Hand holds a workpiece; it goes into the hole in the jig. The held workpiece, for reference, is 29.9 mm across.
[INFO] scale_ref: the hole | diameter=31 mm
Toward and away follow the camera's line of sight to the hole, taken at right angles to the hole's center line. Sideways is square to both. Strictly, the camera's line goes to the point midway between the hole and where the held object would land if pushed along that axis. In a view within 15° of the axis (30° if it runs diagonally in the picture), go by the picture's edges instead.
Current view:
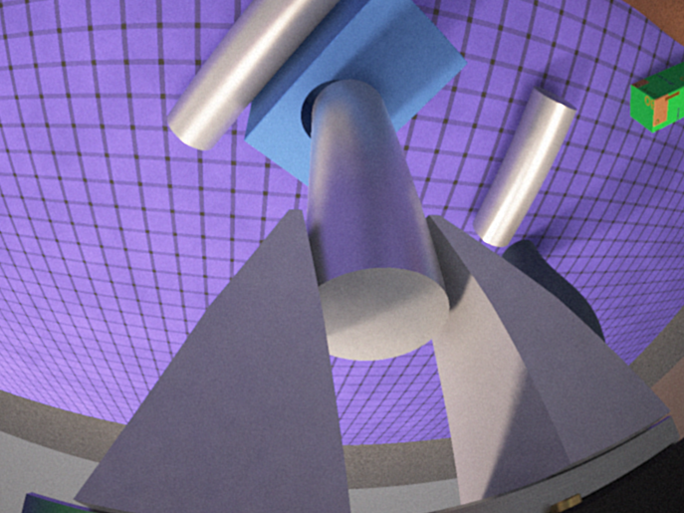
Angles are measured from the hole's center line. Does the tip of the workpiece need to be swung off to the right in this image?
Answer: No.
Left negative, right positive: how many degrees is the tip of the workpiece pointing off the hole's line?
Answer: 4°
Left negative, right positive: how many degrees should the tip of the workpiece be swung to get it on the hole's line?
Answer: -4°
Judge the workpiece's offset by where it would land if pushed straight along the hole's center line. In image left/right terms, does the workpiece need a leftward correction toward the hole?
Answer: Yes
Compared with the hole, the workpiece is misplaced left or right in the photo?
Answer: Right
